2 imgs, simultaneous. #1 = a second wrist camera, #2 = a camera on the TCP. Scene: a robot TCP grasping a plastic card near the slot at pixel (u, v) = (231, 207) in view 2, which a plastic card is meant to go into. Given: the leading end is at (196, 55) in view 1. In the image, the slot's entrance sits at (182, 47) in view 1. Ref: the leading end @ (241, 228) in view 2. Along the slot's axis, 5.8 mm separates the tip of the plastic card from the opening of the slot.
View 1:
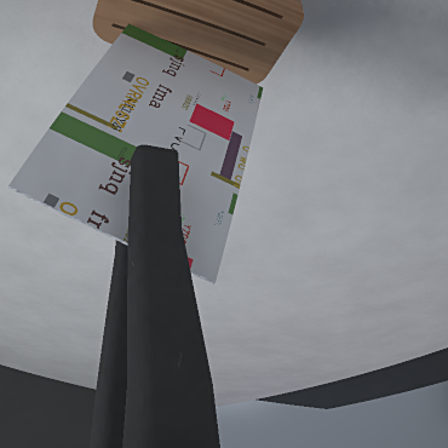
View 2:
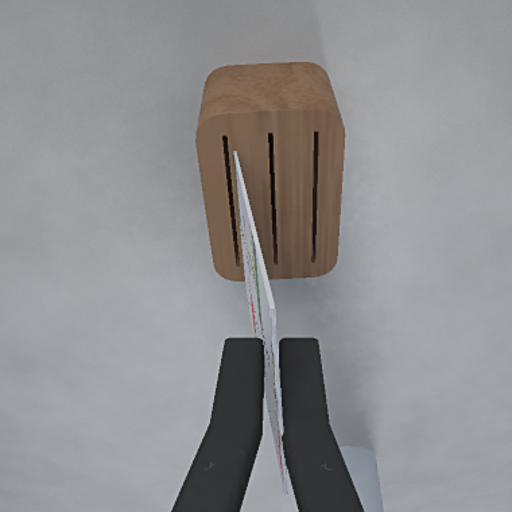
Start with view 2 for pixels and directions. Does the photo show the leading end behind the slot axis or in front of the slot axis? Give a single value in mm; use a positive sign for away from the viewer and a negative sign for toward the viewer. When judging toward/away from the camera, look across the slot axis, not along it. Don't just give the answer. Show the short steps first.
View 2: leading end at (241, 228), slot at (231, 207)
View 1: leading end at (196, 55), slot at (182, 47)
Let g be the gap along the axis, d the offset away from view 2's camera, and s the offset to the right in view 2
s ≈ 3.3 mm
In view 2 it looks 7.0 mm out along the axis: 0.59 g + 0.81 d - 0.01 s = 7.0
In view 1 it looks 5.3 mm across the axis (right is positive): 0.95 d + 0.32 s = 5.3
Solving: g = 5.8 mm, d = 4.5 mm
Final answer: 4.5
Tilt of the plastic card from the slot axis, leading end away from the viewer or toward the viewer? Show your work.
If it were straight, the plastic card would be seen about 39° from end-on
It's seen about 26° from end-on
Its tail end leans 39 - 26 = 13° toward the viewer, so its leading end points away from the viewer
Final answer: away
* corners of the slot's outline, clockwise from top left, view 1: (114, 23), (248, 68), (246, 70), (113, 26)
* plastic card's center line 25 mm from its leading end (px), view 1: (178, 92)
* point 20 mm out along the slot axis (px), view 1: (177, 83)
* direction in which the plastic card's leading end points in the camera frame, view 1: [0.27, -0.68, 0.68]
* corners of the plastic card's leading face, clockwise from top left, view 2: (233, 155), (236, 155), (249, 292), (246, 293)
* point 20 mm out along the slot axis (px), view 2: (230, 245)
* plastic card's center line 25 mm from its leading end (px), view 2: (249, 265)
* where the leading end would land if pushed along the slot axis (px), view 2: (241, 217)
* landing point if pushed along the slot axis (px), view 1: (197, 45)
